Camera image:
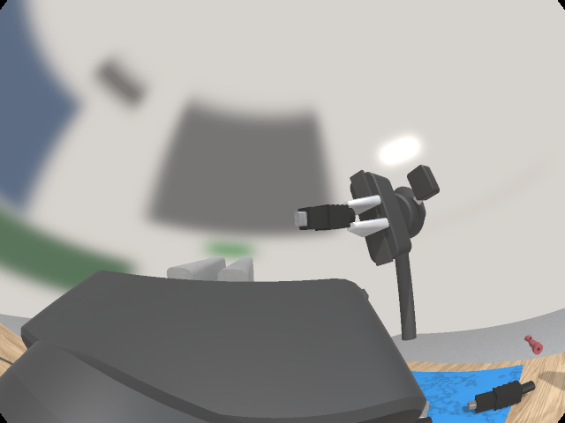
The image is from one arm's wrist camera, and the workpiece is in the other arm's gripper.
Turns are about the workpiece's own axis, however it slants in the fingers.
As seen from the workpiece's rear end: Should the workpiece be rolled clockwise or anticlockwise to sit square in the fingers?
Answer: clockwise
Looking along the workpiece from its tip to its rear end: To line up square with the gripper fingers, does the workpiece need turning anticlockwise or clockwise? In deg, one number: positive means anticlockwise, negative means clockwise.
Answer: 17
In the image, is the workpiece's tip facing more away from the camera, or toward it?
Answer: toward
